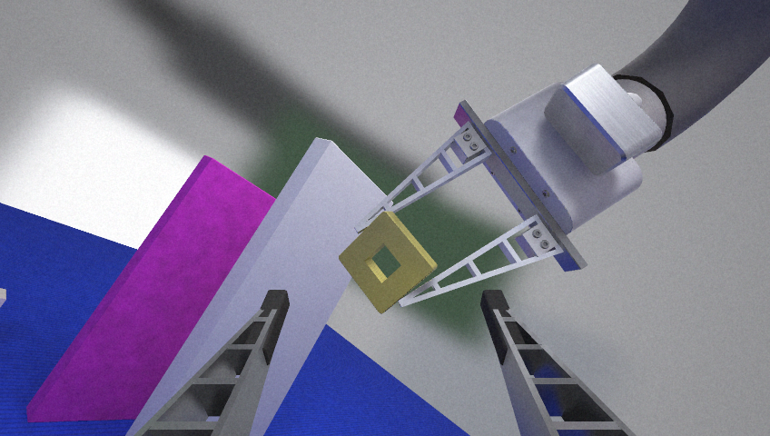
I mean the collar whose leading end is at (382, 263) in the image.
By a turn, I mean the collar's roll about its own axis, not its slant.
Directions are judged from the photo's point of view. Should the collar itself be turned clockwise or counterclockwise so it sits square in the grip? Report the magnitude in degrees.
Clockwise, 8°
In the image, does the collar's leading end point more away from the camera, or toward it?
Toward
